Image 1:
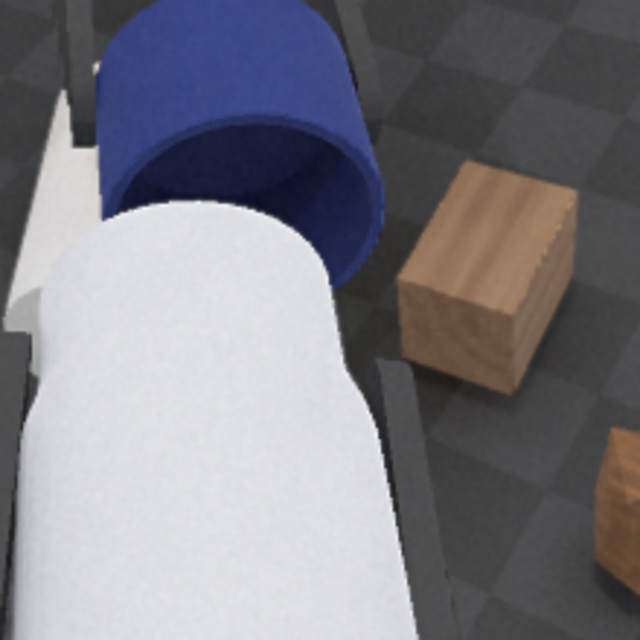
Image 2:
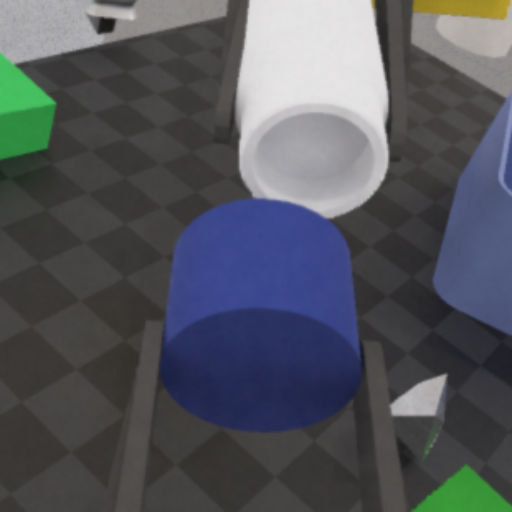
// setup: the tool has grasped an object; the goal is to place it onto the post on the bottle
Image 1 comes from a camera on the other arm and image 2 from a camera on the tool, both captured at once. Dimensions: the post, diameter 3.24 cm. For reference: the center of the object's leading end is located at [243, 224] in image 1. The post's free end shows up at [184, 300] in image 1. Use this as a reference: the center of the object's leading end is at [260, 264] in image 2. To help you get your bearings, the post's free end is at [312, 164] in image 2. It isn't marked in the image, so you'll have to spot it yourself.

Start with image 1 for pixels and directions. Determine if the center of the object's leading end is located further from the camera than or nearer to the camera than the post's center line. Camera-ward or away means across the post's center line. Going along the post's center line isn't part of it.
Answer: Further
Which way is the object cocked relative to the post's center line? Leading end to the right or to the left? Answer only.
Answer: Right
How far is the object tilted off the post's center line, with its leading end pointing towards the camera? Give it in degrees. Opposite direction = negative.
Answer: 2
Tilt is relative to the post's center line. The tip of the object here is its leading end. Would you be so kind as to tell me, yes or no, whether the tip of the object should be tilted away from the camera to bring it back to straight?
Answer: Yes
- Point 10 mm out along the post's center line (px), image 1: [178, 237]
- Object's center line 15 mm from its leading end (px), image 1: [230, 150]
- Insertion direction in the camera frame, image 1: [0.00, 0.68, -0.73]
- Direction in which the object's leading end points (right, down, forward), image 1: [0.02, 0.65, -0.76]
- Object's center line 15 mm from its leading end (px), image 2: [260, 319]
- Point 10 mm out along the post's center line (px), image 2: [314, 191]
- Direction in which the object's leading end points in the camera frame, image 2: [0.08, -0.69, 0.72]
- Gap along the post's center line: 23 mm
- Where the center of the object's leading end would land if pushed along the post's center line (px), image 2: [263, 197]
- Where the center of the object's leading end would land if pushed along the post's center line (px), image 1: [260, 361]
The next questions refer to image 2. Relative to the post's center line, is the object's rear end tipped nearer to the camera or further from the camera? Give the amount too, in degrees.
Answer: Further, 3 degrees
